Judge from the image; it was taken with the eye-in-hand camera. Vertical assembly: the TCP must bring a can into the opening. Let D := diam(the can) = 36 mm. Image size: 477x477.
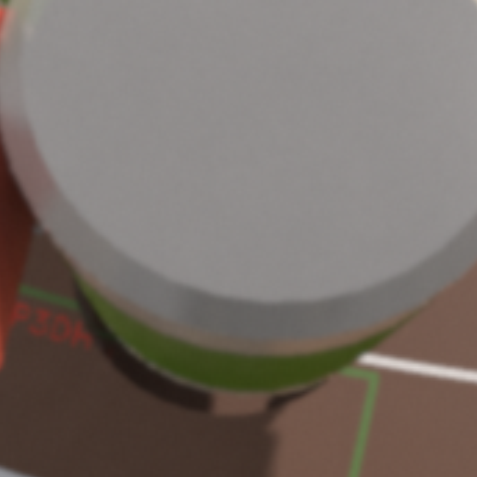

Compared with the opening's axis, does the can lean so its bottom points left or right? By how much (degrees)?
0°

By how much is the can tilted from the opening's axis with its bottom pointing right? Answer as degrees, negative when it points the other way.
0

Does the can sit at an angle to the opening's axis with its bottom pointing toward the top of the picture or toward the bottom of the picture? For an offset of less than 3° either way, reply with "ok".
ok

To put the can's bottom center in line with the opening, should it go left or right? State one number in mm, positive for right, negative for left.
-2

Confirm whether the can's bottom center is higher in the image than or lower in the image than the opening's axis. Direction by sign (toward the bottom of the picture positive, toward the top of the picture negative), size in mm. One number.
0
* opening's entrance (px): [227, 264]
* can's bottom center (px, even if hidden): [248, 233]
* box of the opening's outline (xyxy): [72, 123, 382, 413]
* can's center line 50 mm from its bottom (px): [277, 49]
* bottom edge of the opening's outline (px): [225, 414]
